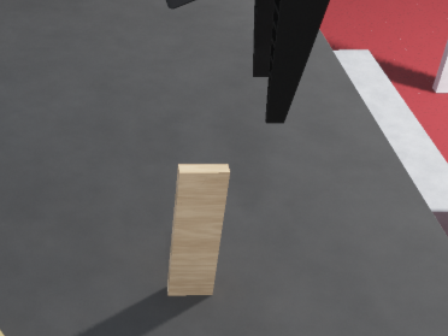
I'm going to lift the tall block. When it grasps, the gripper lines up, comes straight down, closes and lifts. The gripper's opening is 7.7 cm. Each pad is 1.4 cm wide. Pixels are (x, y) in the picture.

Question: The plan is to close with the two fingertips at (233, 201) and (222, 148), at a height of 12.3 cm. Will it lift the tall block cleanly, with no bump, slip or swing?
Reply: Yes
